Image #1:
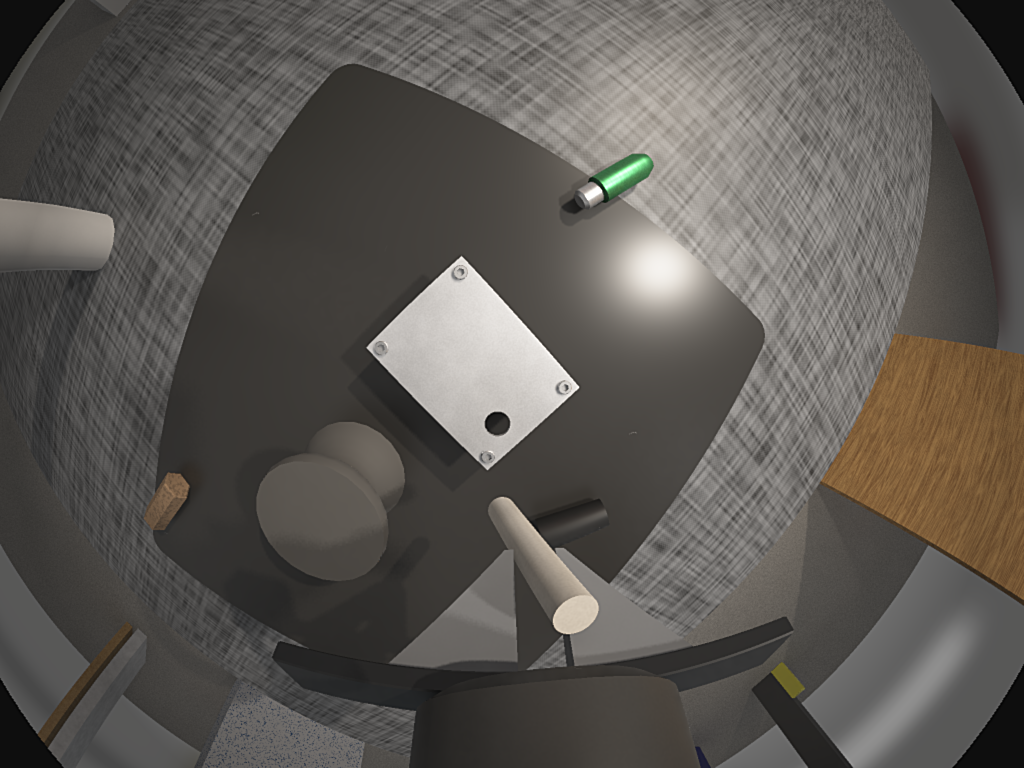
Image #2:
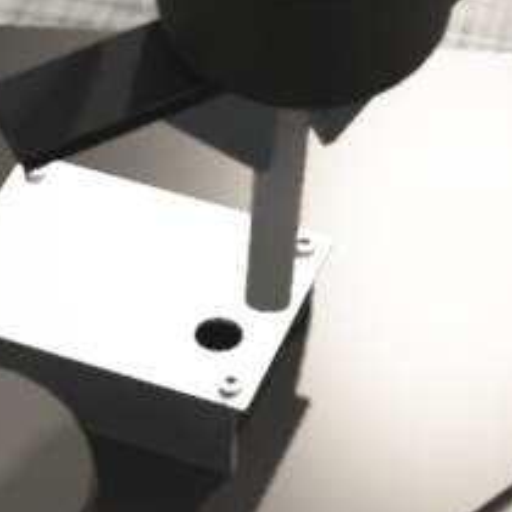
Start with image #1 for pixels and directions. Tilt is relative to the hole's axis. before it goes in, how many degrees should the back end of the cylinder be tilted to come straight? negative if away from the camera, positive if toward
-8.1°

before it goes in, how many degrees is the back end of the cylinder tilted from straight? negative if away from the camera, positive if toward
+8.1°

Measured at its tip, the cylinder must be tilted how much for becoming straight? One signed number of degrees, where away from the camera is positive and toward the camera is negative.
-8.1°

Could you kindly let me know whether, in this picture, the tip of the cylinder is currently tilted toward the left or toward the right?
The tip is tilted toward the left.

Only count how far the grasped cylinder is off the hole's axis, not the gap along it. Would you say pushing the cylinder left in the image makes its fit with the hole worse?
Yes

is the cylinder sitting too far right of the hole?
no

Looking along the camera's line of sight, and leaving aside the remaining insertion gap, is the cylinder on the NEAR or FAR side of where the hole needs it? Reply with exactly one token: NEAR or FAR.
FAR

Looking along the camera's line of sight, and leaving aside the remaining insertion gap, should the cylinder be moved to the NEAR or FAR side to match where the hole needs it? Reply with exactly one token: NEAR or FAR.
NEAR

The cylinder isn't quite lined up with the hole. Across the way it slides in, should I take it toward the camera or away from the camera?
toward
